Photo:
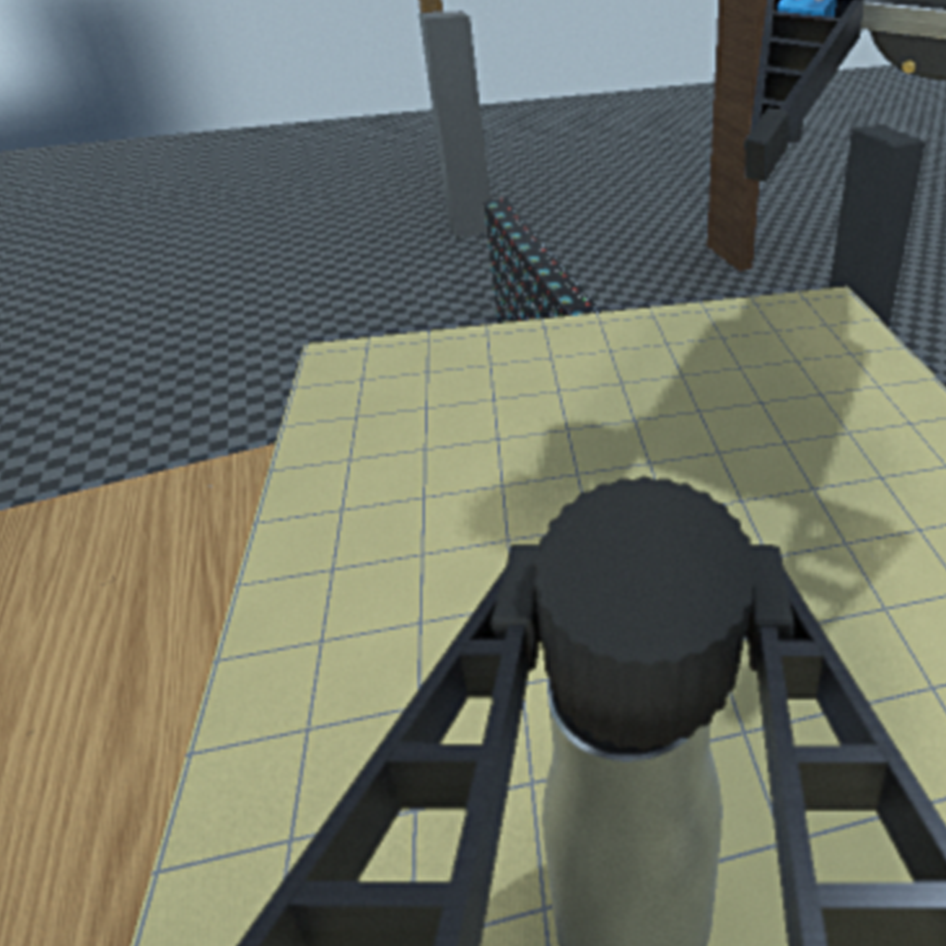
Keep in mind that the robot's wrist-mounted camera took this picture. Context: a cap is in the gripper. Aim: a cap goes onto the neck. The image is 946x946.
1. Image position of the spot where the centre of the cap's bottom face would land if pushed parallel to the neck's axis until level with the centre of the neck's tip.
[642, 669]
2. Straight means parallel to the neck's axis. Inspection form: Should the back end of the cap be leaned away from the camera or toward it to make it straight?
The back end should be leaned 6.6° away from the camera.
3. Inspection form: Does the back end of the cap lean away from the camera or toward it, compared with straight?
The back end leans 6.6° toward the camera.
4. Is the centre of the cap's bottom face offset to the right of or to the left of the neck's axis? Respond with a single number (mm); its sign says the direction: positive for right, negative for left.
2
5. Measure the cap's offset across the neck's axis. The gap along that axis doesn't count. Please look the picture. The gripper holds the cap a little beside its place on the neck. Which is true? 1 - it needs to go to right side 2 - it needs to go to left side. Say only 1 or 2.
2
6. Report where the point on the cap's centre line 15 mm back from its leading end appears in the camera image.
[644, 605]
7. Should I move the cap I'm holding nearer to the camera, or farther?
I should move it nearer.
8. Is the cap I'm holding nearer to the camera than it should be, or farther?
It's farther than it should be.
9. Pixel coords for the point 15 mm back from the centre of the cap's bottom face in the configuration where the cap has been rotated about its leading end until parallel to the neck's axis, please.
[642, 597]
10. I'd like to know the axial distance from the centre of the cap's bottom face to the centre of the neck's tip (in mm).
7 mm
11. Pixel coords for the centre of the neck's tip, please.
[630, 677]
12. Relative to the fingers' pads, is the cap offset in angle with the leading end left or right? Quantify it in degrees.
Left, 2.1 degrees
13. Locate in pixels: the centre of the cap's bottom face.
[642, 648]
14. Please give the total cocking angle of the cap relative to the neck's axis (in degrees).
6.7 degrees
